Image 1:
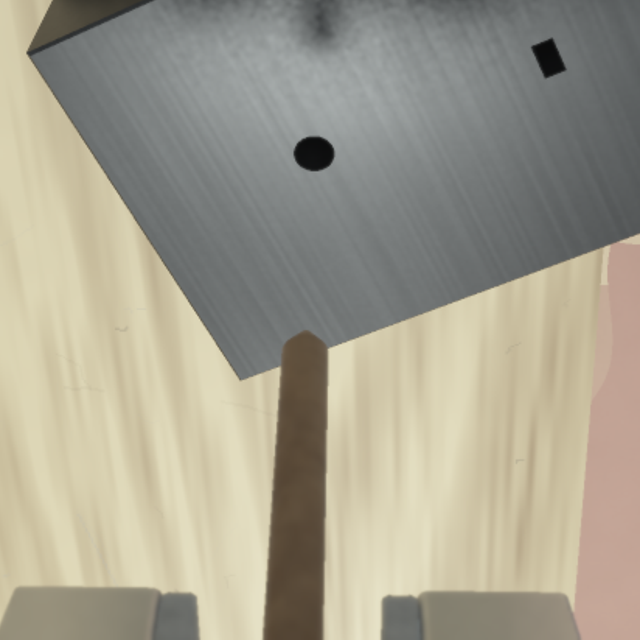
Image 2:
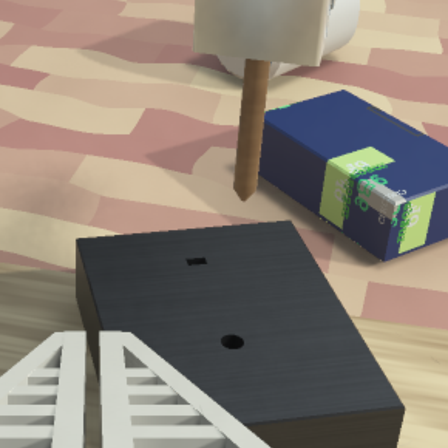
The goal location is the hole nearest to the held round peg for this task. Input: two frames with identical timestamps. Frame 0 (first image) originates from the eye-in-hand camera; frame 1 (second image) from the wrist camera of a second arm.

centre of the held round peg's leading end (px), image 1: (305, 335)
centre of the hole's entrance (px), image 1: (314, 153)
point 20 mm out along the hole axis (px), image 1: (309, 257)
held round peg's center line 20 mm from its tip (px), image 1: (298, 502)
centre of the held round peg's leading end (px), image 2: (243, 199)
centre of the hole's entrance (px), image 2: (232, 341)
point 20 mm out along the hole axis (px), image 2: (241, 258)
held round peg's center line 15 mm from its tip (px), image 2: (251, 126)
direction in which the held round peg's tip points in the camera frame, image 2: [-0.01, 0.84, 0.54]
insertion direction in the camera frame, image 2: [-0.01, 0.84, 0.54]
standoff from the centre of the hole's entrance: 32.9 mm
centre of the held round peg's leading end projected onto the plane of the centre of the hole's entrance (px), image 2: (229, 341)
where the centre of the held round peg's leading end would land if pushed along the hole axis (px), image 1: (313, 148)

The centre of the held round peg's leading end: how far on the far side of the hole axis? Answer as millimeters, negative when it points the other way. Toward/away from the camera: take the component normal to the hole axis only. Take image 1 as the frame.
-0.7

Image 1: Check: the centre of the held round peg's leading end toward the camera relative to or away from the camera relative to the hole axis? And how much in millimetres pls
toward, 0.7 mm

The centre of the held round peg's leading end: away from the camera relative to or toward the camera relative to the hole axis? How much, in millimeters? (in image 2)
0.0 mm

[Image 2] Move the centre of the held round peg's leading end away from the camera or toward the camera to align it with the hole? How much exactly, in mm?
0.0 mm
